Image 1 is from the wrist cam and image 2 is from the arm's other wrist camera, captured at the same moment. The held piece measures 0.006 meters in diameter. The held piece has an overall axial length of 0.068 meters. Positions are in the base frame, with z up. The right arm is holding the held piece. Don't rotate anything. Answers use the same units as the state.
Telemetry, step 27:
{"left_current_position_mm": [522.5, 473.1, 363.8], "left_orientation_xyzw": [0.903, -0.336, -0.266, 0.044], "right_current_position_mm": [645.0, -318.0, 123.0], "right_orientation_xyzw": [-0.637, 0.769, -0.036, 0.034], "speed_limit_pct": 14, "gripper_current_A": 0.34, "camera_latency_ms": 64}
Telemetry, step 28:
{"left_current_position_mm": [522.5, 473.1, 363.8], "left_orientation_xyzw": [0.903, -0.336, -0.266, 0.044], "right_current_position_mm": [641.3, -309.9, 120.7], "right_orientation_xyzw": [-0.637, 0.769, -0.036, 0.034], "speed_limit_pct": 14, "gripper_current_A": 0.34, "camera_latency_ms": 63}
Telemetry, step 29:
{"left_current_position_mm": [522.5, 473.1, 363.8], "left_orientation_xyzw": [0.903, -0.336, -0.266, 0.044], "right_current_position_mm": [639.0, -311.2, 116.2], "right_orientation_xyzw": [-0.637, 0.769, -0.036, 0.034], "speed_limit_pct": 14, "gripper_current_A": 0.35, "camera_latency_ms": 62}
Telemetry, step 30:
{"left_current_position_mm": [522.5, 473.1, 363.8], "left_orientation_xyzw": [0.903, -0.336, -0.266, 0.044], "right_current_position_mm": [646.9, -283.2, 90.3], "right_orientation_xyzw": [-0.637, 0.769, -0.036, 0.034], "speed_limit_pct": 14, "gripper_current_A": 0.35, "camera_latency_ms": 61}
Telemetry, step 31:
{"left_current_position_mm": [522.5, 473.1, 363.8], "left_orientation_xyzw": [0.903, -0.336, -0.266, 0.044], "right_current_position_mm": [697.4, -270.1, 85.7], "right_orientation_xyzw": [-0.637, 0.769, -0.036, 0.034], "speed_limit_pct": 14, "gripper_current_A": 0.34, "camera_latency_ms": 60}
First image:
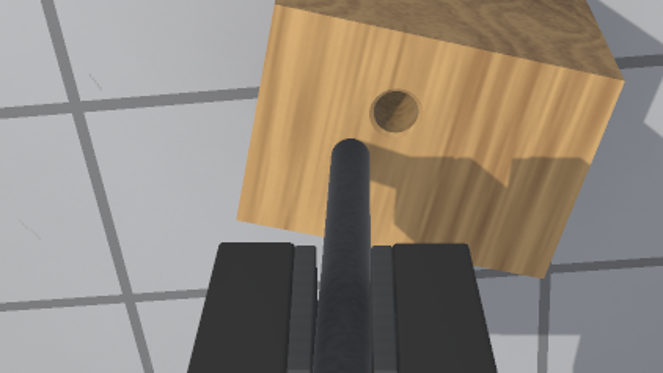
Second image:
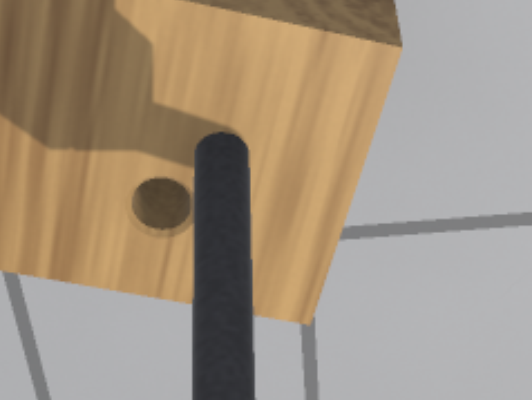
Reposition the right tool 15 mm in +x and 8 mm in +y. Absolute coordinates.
[712.4, -262.1, 85.7]
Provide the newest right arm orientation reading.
[-0.637, 0.769, -0.036, 0.034]
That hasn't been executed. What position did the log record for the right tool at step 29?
[639.0, -311.2, 116.2]
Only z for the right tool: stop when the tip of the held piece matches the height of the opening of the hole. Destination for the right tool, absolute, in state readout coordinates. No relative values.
[697.4, -270.1, 85.1]
